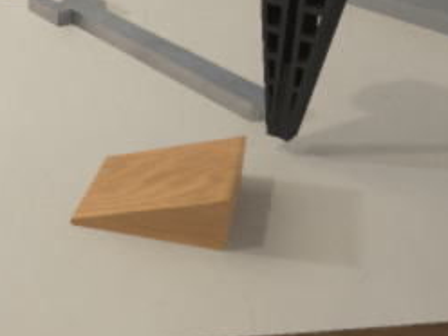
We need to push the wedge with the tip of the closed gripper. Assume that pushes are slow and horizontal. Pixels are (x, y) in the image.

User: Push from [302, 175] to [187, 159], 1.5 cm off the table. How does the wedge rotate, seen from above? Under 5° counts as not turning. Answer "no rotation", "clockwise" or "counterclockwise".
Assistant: counterclockwise

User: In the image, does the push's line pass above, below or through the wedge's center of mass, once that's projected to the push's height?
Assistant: Above it

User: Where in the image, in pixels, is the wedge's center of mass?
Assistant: [179, 189]

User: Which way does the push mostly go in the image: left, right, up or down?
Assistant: left
